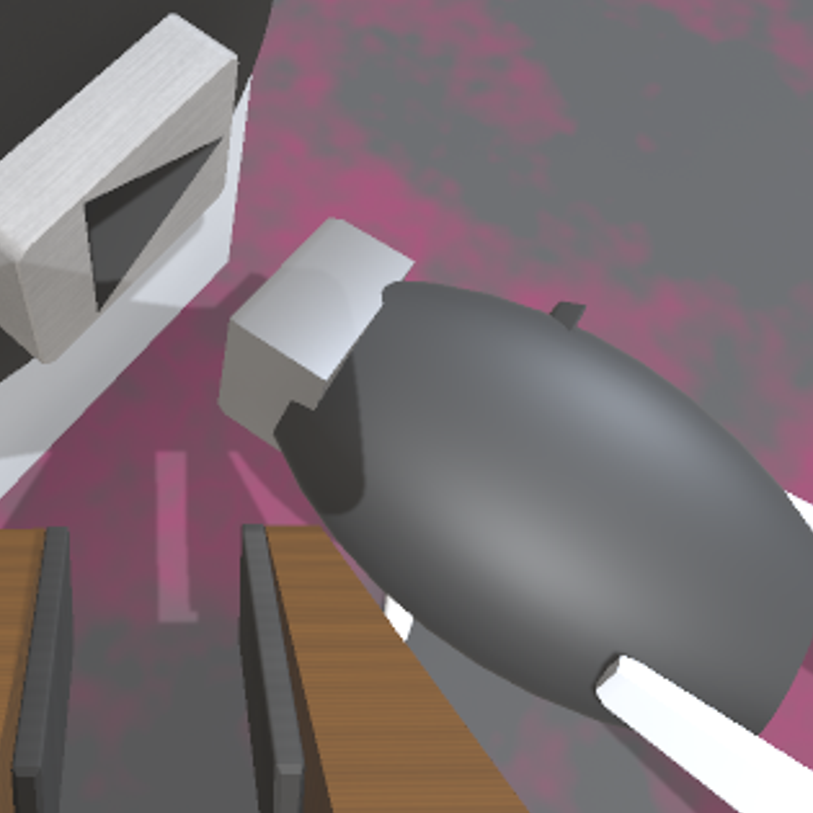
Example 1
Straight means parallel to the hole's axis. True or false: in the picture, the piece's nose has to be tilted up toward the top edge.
True
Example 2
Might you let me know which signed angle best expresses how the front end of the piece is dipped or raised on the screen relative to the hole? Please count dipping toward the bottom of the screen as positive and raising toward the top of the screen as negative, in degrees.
+6°
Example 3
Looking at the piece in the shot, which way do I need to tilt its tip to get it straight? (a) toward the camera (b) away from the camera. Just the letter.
b
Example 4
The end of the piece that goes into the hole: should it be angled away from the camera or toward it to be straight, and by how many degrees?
Away from the camera, 3°
